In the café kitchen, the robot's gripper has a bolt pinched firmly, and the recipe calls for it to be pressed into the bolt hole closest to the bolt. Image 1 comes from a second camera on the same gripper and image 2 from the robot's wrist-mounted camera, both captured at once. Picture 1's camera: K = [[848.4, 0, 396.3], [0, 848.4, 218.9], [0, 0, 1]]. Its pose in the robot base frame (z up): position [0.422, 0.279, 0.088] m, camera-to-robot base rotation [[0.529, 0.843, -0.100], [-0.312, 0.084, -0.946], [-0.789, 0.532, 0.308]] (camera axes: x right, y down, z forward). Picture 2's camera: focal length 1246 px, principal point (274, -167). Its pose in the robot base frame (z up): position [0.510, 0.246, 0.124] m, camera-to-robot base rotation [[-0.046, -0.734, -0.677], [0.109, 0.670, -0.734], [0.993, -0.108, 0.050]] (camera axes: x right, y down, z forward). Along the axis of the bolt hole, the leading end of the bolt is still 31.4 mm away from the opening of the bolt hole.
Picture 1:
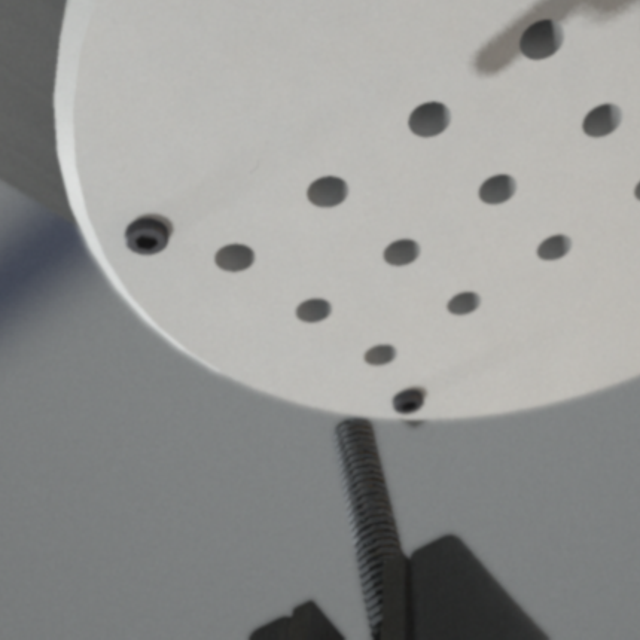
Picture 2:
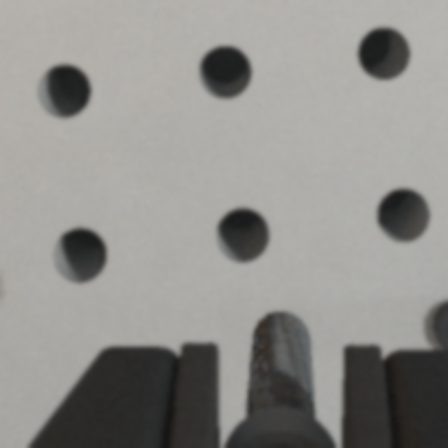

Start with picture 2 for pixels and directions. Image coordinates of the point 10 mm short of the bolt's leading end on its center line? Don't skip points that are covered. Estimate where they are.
(280, 394)
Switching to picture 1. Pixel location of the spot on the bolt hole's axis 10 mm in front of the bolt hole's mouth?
(339, 252)
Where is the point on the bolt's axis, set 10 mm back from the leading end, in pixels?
(373, 529)
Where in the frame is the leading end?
(352, 429)
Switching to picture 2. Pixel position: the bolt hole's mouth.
(242, 235)
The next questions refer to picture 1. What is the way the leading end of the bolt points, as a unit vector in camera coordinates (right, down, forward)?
[-0.22, -0.65, 0.73]
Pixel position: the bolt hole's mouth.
(327, 192)
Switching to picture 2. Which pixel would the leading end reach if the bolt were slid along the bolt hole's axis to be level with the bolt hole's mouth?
(266, 234)
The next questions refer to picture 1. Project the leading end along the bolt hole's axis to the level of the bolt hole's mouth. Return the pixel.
(313, 200)
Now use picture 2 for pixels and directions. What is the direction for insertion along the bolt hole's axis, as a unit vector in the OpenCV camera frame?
[-0.04, 0.10, 0.99]
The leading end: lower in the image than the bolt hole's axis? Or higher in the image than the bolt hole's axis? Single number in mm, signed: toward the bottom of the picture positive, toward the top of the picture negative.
0.0
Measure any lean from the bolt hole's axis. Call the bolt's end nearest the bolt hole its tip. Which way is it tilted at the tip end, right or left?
right
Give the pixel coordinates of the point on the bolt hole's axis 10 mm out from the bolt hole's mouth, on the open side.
(244, 261)
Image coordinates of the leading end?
(281, 339)
